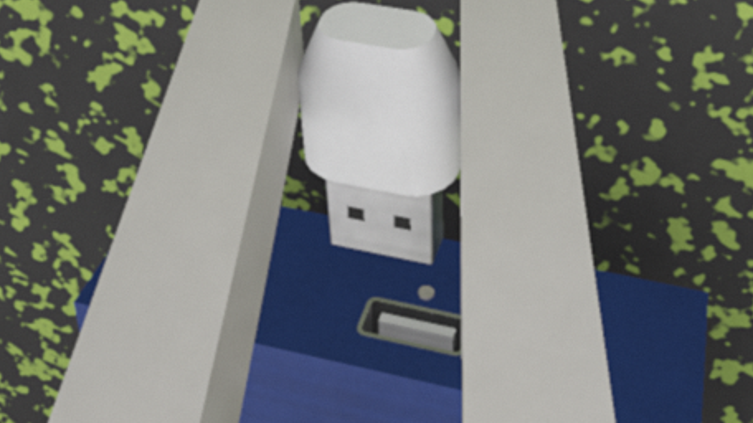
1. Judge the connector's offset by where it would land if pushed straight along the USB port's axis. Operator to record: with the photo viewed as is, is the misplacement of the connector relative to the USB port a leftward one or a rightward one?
Leftward

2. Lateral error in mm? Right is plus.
-3.5 mm

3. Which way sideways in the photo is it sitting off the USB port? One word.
left

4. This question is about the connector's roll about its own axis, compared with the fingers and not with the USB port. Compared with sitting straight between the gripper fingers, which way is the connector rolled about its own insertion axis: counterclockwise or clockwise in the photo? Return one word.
clockwise

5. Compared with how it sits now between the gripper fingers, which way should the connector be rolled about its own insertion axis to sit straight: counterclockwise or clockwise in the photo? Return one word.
counterclockwise

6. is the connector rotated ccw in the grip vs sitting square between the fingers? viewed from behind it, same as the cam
no

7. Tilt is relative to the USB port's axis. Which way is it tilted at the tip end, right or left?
right

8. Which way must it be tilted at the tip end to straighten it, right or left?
left

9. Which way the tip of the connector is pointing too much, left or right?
It points too much to the right.

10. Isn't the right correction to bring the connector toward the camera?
No

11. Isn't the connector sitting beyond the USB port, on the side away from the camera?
No

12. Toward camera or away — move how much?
3.2 mm away from the camera.
